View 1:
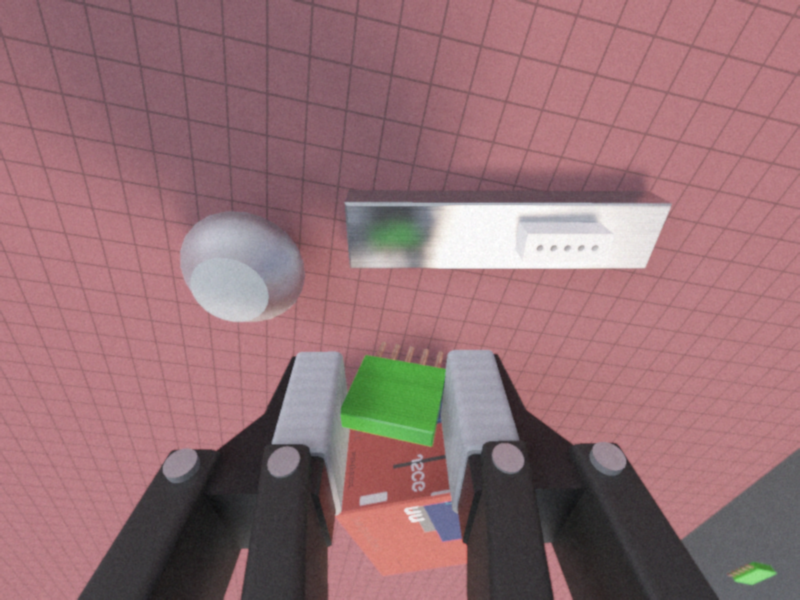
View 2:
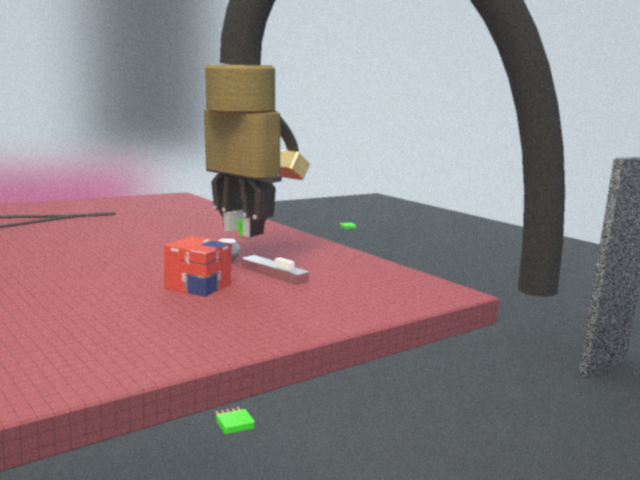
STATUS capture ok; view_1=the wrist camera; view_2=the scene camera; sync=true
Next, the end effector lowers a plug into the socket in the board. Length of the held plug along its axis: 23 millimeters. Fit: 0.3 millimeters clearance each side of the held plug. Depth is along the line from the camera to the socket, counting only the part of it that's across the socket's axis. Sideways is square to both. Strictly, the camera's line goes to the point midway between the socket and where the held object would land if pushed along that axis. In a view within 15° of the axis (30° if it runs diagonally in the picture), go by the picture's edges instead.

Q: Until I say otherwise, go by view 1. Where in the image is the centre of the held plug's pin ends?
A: (411, 348)
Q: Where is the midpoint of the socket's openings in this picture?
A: (567, 248)
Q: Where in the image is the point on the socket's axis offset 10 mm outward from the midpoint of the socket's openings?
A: (585, 267)
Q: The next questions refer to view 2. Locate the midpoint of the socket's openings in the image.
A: (284, 260)
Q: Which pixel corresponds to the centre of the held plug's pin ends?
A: (247, 240)
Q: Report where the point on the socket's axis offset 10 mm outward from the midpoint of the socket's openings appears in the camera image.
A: (285, 251)
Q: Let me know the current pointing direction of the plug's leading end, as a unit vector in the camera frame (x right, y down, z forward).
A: [0.17, 0.98, 0.08]
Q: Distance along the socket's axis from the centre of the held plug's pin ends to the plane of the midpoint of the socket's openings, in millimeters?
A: 16.6 mm
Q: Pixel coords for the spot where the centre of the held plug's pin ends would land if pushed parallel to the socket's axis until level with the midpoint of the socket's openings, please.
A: (247, 255)
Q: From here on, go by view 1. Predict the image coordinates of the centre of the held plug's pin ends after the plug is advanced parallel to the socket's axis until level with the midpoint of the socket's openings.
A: (409, 308)
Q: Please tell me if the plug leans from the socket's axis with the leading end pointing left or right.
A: right
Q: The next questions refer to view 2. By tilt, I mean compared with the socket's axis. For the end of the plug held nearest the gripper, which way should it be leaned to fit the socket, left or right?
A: right
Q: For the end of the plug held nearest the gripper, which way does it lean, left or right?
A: left
